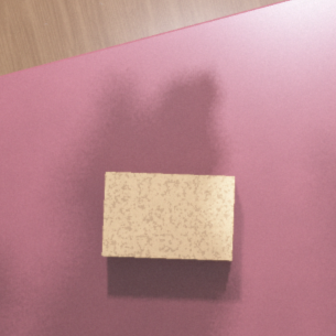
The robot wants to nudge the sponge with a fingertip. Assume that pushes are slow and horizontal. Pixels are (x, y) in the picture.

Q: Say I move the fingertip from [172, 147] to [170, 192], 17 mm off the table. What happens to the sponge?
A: It slides along with almost no turn.
